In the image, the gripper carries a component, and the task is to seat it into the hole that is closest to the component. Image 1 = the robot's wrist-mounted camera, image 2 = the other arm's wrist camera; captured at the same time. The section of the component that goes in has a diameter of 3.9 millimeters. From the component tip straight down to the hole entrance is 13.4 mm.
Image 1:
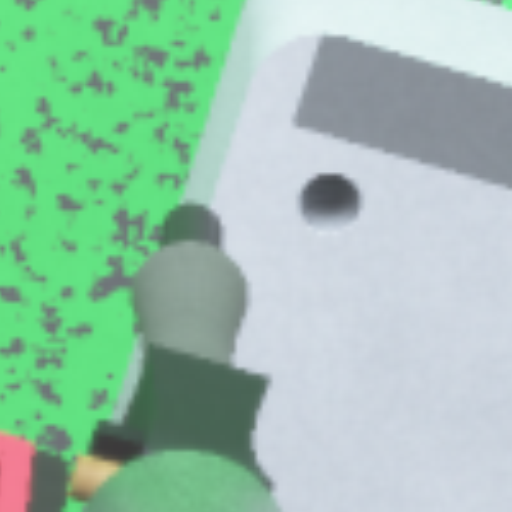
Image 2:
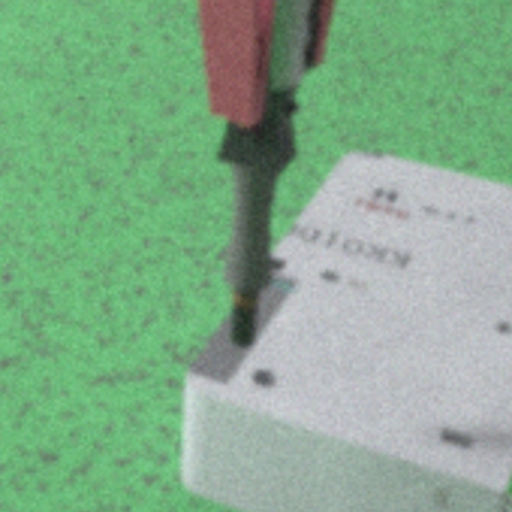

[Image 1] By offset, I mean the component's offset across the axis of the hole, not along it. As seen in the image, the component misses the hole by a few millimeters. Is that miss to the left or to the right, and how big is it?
To the left, 9.0 mm
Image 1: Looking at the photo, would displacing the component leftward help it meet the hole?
No
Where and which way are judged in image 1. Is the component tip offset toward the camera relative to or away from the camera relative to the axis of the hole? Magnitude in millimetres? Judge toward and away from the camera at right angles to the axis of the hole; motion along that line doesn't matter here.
toward, 3.8 mm
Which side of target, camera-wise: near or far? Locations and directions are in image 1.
Near.
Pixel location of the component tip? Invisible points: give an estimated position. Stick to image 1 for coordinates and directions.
(191, 230)
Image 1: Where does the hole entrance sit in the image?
(329, 203)
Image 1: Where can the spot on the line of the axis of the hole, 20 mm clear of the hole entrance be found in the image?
(344, 318)
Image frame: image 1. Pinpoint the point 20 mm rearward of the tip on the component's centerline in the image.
(187, 361)
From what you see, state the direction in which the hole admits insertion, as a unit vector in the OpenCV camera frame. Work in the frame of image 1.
[-0.01, -0.44, 0.90]
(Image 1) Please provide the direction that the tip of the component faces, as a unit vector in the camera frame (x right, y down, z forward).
[0.01, -0.45, 0.89]
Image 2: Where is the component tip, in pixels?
(243, 339)
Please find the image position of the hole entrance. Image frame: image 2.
(265, 378)
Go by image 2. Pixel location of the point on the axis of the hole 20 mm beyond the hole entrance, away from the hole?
(273, 264)
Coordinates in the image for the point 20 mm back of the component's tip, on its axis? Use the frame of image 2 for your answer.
(252, 218)
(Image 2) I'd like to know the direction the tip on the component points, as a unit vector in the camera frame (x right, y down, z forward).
[-0.04, 0.90, 0.43]
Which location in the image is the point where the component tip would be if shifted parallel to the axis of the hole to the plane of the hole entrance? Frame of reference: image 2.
(238, 416)
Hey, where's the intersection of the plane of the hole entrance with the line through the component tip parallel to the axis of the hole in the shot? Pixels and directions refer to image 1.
(191, 158)
